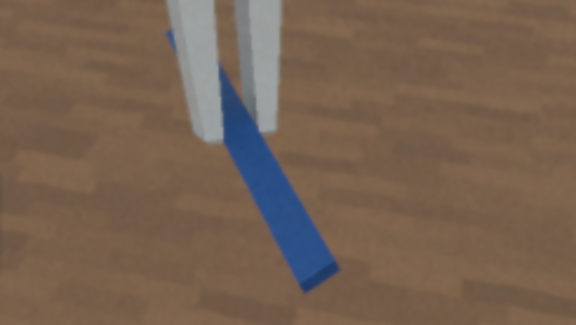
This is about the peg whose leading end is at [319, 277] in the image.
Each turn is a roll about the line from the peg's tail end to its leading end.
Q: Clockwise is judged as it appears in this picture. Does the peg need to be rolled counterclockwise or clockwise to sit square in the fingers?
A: clockwise
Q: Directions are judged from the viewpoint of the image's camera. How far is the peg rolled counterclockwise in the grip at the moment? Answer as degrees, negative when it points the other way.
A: 27
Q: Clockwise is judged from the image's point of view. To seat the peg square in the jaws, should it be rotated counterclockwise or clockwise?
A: clockwise
